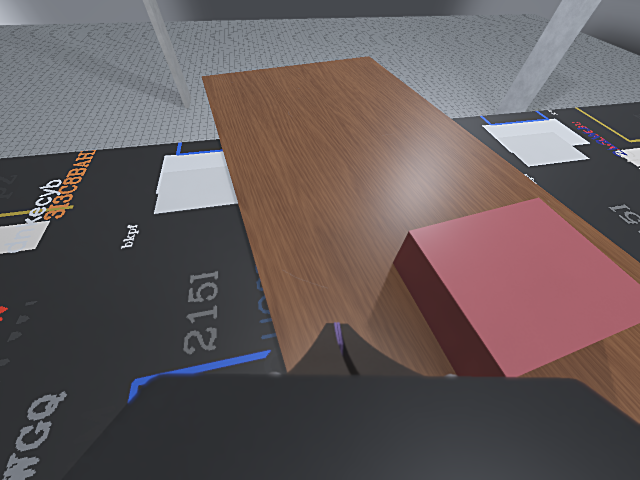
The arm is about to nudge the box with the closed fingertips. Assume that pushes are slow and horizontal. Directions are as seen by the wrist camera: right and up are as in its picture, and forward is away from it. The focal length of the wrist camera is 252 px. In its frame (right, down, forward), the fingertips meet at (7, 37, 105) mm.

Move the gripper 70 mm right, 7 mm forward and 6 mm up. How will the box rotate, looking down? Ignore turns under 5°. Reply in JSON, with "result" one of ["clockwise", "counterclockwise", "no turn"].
{"result": "counterclockwise"}
